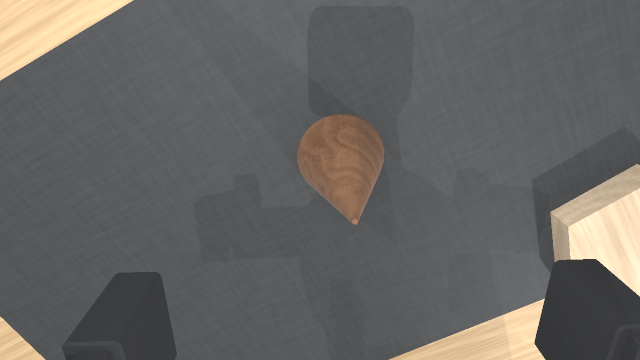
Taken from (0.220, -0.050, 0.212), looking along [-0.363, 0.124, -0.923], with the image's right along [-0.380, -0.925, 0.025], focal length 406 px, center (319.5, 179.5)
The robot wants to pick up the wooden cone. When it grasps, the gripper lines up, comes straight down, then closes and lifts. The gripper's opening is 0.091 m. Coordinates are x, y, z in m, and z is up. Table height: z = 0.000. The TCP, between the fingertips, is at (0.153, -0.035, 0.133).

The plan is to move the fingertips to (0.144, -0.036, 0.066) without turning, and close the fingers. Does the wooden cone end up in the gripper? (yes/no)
yes

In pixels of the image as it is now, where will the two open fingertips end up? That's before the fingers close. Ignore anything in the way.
(236, 215) and (461, 209)

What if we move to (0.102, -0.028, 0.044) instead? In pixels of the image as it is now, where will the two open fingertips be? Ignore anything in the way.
(267, 271) and (451, 265)

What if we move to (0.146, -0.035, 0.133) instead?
(185, 337) and (547, 325)

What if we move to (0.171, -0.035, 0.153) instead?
(82, 318) and (582, 303)

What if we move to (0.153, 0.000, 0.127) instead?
(61, 341) and (400, 330)
